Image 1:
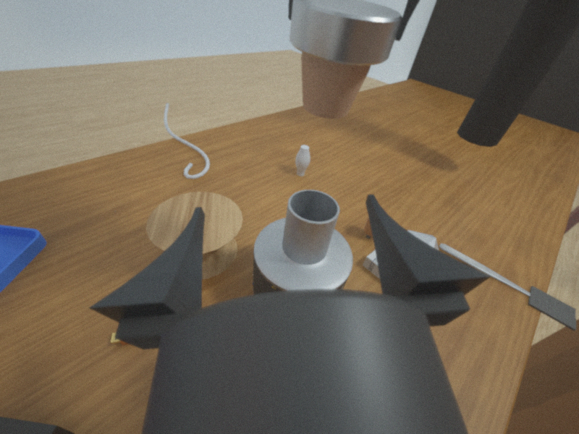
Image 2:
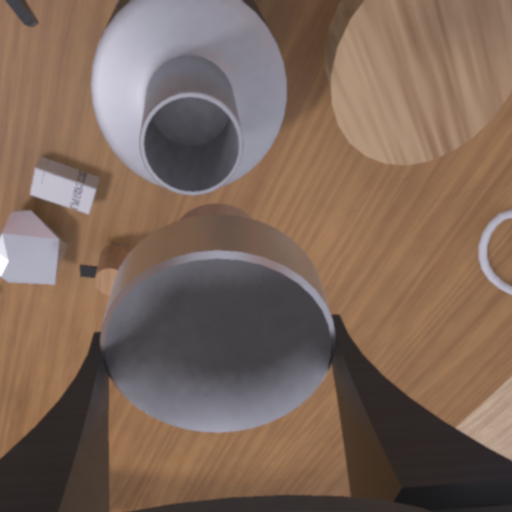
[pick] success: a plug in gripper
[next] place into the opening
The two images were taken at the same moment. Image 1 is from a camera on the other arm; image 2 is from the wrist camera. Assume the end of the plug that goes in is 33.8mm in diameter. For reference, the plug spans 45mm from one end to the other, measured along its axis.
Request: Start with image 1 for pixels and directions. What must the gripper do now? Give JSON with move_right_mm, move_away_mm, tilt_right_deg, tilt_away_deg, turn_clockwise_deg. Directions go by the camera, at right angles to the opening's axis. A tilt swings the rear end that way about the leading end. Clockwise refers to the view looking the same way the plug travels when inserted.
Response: {"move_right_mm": 5.6, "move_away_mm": -1.0, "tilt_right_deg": -1, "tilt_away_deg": 4, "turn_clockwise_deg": 0}
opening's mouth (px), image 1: (314,205)
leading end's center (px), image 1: (325,107)
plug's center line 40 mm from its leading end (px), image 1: (344,19)
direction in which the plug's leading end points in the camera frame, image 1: [-0.12, 0.68, 0.72]
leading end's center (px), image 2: (216,248)
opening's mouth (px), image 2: (191,147)
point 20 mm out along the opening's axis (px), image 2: (192,171)
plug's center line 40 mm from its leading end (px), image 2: (218,341)
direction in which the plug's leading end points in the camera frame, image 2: [-0.02, -0.65, 0.76]
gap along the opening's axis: 68.1 mm
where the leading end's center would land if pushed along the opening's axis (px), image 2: (207,146)
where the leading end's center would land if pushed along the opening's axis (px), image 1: (306,202)
